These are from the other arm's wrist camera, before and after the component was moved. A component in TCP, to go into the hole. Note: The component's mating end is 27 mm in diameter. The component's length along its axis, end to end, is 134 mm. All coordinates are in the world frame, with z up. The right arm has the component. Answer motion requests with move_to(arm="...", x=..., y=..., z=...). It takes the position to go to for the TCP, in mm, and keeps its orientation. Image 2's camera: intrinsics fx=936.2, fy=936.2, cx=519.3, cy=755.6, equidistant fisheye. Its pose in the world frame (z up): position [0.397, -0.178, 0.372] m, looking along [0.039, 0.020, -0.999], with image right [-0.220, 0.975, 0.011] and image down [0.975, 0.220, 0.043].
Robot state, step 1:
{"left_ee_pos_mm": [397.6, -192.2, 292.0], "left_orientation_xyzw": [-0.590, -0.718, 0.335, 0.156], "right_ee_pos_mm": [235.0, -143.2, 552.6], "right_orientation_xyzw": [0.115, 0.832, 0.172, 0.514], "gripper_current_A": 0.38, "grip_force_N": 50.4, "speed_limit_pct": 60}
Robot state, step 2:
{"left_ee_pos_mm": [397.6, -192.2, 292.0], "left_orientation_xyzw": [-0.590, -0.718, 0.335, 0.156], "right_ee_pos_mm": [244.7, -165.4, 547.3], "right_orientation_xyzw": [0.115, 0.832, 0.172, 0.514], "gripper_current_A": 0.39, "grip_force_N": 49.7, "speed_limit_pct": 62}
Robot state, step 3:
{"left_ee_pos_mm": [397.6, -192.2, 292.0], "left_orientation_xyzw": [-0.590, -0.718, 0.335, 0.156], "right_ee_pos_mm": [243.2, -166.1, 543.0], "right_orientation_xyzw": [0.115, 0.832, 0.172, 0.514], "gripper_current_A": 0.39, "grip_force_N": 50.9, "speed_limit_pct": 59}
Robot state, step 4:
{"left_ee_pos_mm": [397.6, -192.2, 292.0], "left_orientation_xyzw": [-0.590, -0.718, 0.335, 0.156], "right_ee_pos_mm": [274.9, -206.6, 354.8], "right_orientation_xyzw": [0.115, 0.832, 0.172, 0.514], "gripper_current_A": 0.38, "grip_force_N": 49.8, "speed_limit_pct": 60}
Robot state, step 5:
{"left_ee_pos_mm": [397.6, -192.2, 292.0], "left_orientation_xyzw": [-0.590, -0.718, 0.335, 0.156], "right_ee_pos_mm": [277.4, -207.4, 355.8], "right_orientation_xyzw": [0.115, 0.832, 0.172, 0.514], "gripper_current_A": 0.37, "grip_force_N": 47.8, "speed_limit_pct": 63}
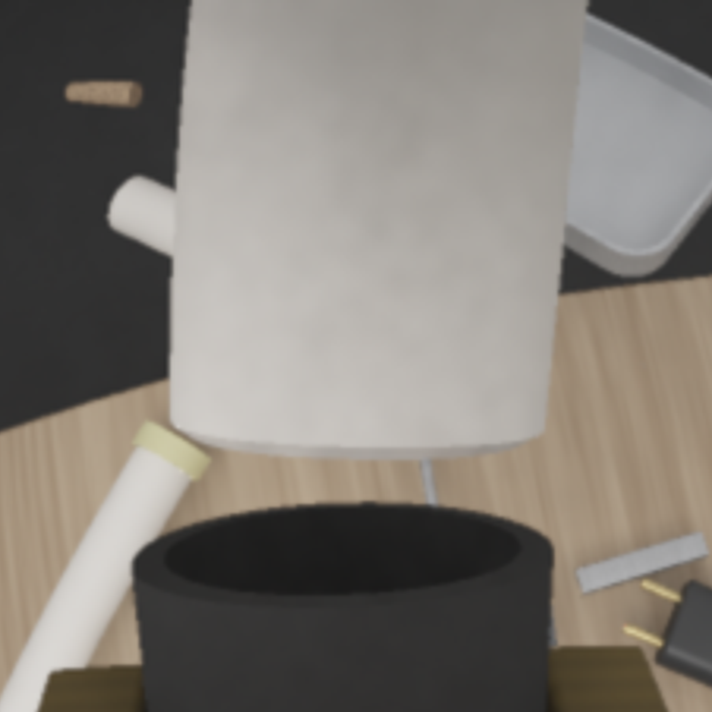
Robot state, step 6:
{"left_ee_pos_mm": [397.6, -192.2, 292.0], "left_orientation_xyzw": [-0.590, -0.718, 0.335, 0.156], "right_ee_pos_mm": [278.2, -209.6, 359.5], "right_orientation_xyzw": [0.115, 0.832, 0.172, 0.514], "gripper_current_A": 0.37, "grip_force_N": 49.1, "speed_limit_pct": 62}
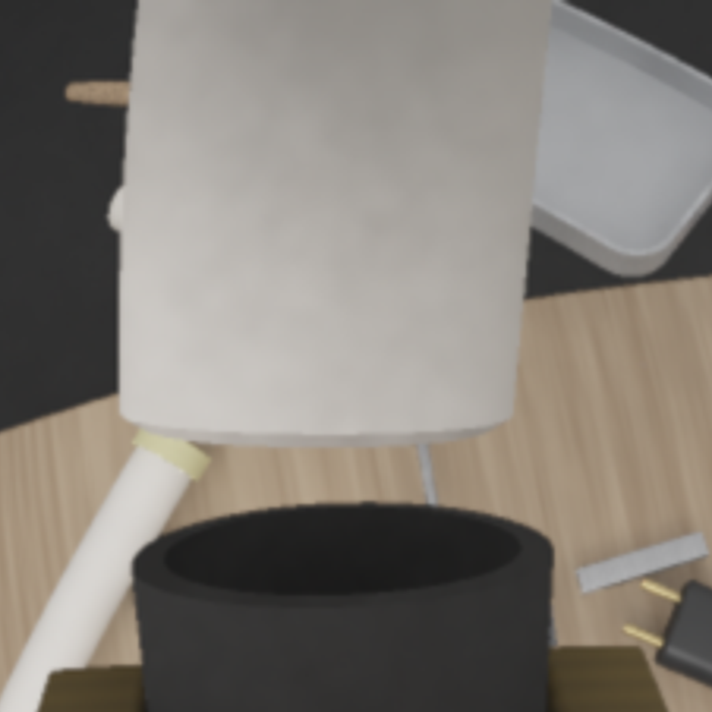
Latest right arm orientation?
[0.115, 0.832, 0.172, 0.514]

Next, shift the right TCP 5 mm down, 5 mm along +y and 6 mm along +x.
move_to(arm="right", x=284.2, y=-204.6, z=354.5)
